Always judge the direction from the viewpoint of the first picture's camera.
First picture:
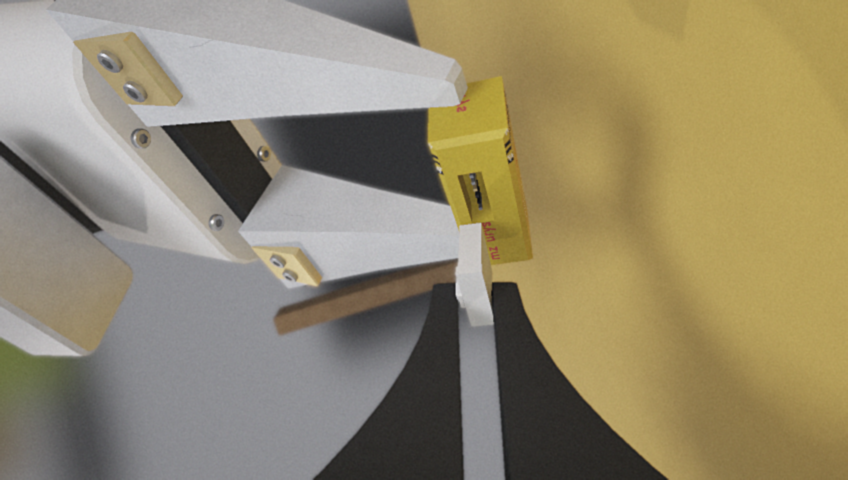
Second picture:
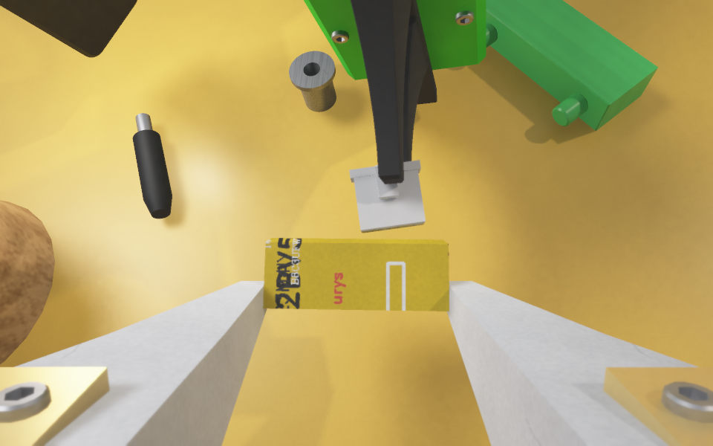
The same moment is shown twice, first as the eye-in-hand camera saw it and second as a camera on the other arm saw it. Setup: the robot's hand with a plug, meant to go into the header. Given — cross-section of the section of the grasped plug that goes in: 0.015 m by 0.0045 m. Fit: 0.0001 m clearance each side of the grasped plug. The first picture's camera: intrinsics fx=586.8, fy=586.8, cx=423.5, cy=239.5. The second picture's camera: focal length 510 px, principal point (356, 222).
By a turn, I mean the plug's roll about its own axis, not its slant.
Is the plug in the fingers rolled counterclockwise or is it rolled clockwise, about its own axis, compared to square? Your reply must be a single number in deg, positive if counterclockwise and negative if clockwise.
+11

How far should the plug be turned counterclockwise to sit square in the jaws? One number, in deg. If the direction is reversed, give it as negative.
-11
